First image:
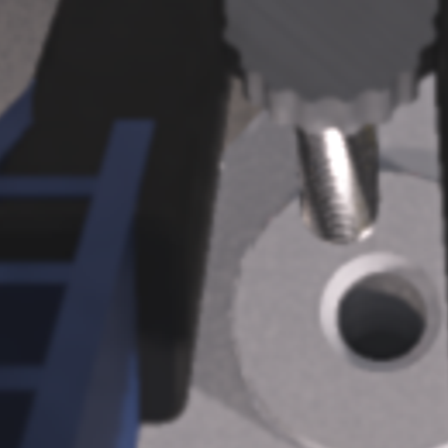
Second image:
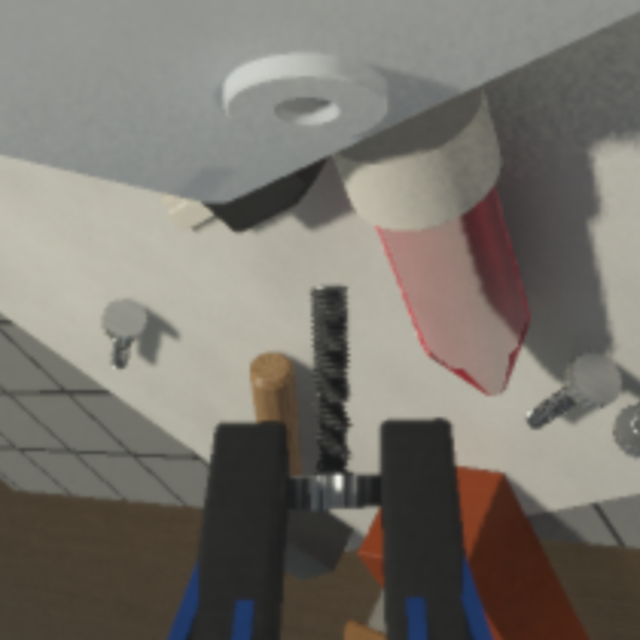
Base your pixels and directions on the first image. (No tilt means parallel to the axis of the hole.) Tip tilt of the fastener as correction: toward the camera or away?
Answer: As correction, the tip should be tilted 6° away from the camera.
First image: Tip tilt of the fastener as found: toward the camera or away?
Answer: As found, the tip is tilted 6° toward the camera.
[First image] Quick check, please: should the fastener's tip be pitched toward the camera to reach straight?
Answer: No
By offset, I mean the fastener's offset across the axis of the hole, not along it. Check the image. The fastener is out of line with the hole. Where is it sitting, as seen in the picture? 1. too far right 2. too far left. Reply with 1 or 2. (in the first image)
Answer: 2
